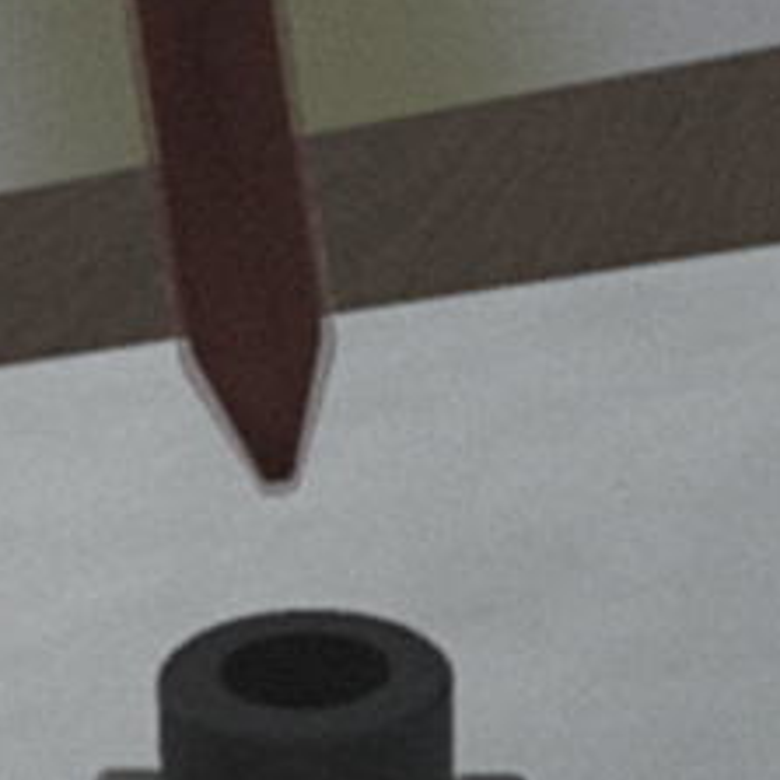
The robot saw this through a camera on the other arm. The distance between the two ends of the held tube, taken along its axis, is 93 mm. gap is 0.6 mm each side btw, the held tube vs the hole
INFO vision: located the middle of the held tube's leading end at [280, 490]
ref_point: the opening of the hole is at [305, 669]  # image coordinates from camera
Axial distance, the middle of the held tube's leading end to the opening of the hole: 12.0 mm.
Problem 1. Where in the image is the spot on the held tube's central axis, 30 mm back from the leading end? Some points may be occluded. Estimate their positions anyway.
[206, 20]
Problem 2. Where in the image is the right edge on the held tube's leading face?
[299, 487]
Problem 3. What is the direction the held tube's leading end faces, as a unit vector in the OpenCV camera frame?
[0.14, 0.98, 0.13]
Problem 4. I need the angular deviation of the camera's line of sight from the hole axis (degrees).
64°
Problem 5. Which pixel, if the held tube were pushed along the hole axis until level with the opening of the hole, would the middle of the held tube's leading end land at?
[283, 666]
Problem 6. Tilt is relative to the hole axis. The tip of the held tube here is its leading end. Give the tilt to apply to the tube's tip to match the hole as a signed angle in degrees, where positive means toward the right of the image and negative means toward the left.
-8°
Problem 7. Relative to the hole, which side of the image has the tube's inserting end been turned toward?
Right
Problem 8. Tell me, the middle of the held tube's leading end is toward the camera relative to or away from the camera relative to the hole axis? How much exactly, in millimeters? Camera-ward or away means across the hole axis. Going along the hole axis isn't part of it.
away, 0.4 mm
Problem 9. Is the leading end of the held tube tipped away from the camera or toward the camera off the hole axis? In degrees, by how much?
toward, 5°
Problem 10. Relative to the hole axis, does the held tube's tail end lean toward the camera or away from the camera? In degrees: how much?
away, 5°
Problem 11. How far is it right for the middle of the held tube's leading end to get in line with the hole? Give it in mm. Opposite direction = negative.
+1.4
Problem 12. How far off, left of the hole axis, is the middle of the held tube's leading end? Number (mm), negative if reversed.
+1.4
